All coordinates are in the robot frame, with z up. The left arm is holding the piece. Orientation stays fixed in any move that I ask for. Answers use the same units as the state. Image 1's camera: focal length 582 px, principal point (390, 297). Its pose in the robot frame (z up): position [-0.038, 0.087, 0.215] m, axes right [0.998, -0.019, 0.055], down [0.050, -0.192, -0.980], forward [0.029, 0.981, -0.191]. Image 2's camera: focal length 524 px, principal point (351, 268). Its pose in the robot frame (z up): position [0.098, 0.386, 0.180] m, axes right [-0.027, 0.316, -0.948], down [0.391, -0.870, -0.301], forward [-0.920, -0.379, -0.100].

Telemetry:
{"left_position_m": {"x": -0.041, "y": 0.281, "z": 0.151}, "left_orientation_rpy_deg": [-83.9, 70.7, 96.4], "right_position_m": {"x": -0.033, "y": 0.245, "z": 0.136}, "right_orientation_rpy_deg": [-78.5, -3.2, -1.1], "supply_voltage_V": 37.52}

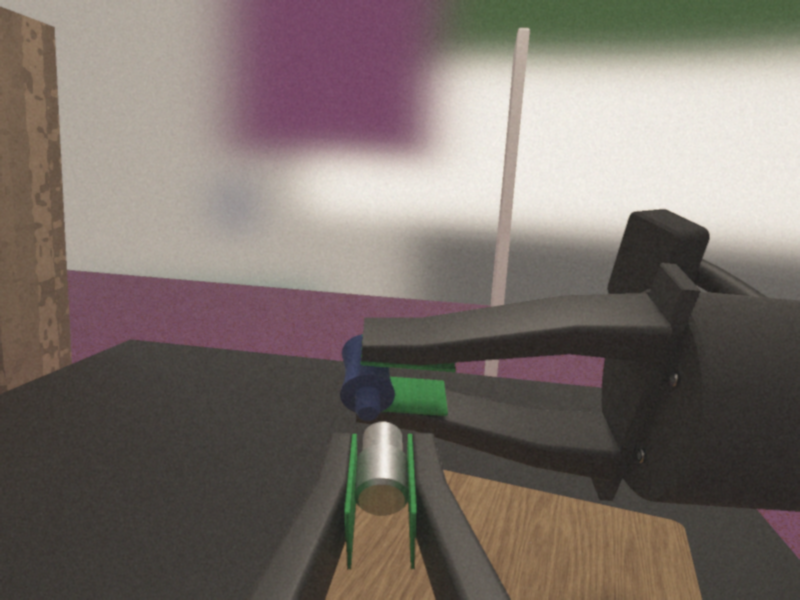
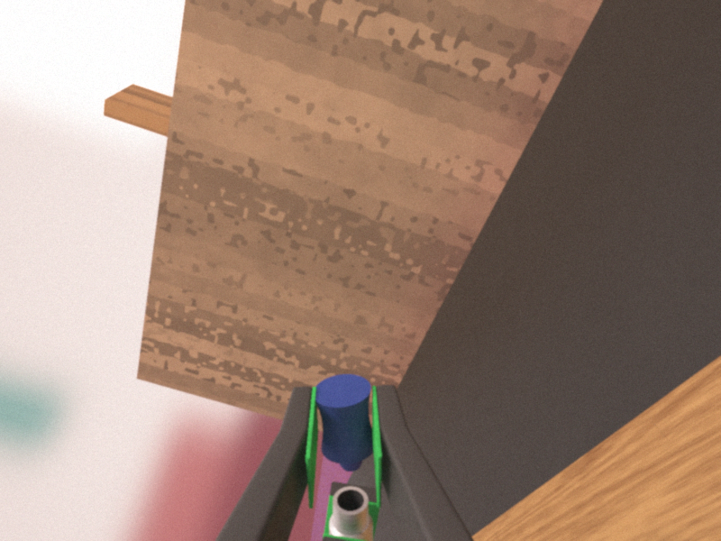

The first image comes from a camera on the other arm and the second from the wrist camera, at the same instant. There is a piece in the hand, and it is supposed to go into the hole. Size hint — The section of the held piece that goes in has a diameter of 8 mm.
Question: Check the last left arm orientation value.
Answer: [-83.9, 70.7, 96.4]
